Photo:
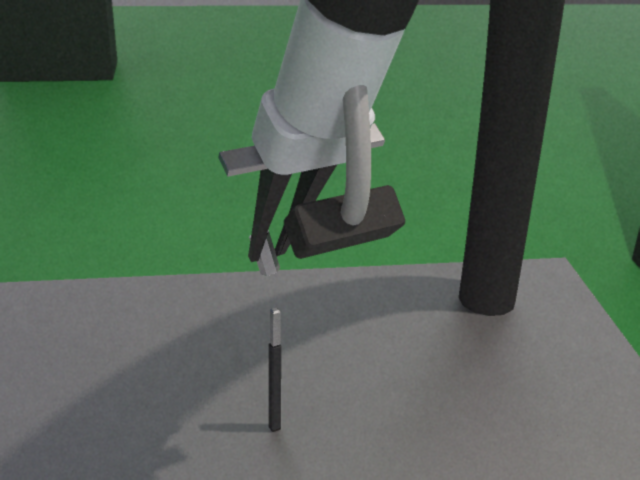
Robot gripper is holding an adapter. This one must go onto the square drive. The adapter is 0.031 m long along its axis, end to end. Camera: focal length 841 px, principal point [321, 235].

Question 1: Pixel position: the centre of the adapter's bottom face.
[270, 271]

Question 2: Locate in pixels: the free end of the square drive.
[275, 309]

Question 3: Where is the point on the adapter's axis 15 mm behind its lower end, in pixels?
[265, 253]

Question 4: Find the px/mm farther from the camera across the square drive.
0.7

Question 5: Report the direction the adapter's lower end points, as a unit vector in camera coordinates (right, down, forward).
[0.25, 0.89, 0.39]

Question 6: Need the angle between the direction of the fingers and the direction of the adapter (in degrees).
41°

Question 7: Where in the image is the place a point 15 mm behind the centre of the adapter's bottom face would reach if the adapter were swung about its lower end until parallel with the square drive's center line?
[270, 253]

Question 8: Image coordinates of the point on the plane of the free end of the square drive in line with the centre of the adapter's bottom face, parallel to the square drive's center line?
[270, 311]

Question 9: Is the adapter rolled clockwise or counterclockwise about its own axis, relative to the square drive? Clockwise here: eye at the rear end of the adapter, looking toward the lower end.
counterclockwise

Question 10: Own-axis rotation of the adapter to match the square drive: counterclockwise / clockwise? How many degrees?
clockwise, 15°

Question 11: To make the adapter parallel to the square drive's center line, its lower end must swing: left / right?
left

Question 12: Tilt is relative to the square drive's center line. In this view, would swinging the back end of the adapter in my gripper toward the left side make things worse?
Yes

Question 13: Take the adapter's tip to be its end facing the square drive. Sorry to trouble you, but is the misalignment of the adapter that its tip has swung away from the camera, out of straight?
No

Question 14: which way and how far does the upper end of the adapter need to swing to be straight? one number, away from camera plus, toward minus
-6°
